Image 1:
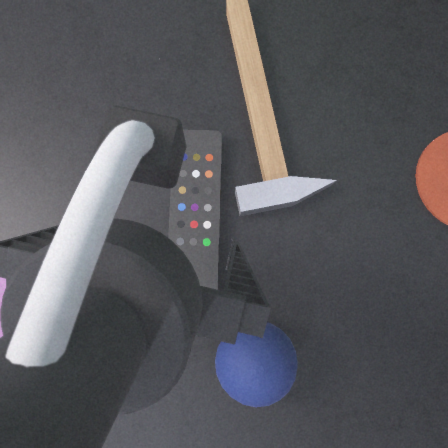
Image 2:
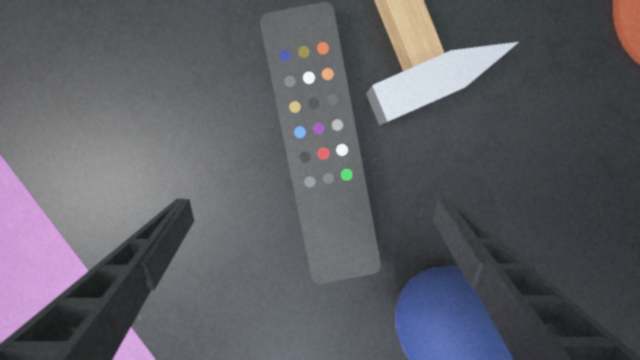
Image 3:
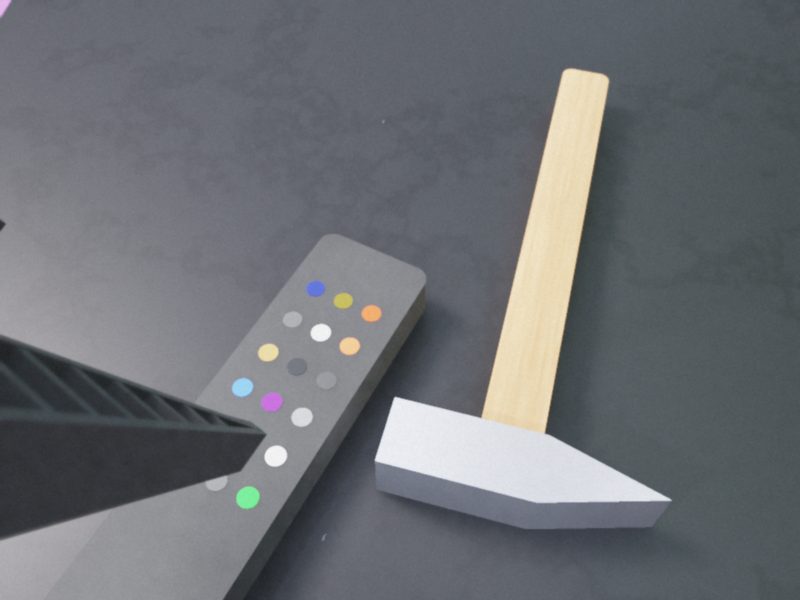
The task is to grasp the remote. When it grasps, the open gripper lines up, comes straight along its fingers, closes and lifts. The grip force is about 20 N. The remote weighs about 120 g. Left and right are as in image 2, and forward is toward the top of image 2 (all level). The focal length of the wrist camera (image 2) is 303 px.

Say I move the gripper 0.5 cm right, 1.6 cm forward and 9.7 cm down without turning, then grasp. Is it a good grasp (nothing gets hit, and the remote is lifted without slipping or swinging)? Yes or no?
Yes

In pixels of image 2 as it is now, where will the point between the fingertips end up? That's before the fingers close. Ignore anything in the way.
[322, 162]

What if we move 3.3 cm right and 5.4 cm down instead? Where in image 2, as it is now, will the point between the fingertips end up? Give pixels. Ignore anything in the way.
[375, 193]

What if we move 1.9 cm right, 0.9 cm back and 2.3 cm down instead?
[359, 221]

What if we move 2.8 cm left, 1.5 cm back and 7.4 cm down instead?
[268, 213]

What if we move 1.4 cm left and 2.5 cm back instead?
[276, 279]

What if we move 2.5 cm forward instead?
[314, 140]

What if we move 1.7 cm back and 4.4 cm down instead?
[314, 229]
